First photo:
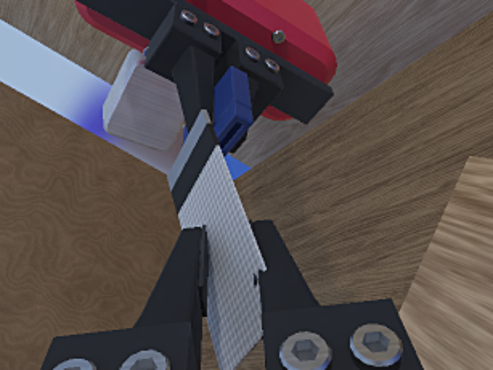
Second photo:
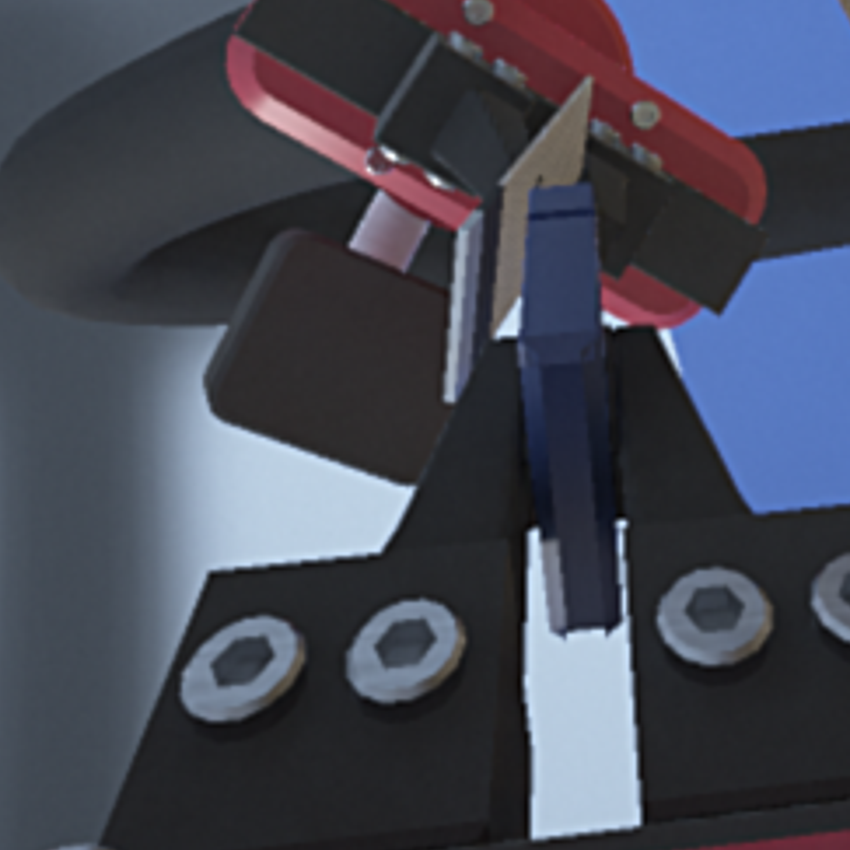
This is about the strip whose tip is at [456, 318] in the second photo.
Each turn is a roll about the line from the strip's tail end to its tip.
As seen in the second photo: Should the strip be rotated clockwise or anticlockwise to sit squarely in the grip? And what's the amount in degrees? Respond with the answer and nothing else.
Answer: 29° clockwise
